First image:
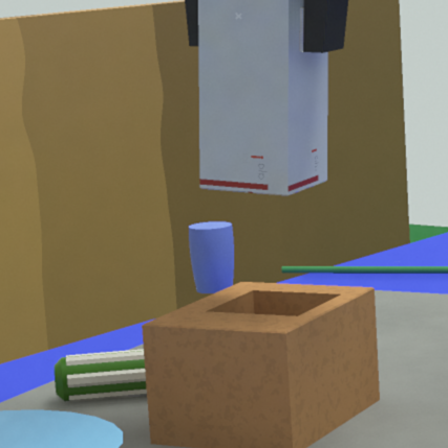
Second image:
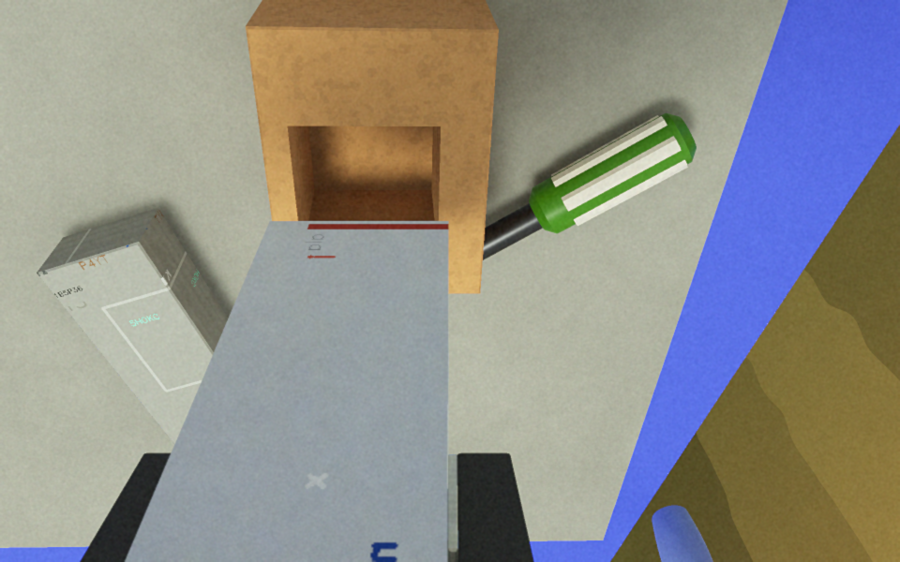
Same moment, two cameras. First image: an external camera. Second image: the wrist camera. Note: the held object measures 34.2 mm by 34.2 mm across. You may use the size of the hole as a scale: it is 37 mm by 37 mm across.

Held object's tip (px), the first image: (264, 185)
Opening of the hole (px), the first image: (274, 302)
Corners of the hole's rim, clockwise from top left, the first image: (205, 311), (252, 290), (341, 294), (297, 316)
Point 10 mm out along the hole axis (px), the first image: (272, 275)
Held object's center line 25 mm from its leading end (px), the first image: (264, 116)
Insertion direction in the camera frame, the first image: [0.05, 0.98, 0.20]
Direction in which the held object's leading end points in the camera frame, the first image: [-0.01, 0.97, 0.23]
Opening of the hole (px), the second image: (367, 194)
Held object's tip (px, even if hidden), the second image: (365, 291)
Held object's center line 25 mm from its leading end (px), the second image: (351, 375)
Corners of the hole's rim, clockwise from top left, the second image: (287, 126), (440, 126), (437, 253), (301, 254)
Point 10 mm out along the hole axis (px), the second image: (366, 213)
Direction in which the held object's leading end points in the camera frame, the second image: [0.00, -0.58, 0.82]
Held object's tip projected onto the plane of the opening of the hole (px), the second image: (371, 192)
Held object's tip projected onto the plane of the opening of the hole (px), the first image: (271, 302)
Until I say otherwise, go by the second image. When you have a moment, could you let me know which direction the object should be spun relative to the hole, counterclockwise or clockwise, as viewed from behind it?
Clockwise
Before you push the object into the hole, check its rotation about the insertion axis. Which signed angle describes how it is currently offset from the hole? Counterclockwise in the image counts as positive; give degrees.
+2°
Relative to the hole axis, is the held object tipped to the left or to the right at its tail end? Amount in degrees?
Left, 4°
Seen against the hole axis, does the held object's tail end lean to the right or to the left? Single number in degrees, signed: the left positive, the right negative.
4
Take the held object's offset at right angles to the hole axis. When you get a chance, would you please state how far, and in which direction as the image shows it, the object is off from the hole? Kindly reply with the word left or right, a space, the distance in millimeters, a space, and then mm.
right 1.0 mm
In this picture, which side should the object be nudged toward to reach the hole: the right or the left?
It should be nudged toward the left.
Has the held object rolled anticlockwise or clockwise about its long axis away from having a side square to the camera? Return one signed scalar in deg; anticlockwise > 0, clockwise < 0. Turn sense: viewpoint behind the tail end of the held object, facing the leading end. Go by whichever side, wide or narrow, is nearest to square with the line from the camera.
12
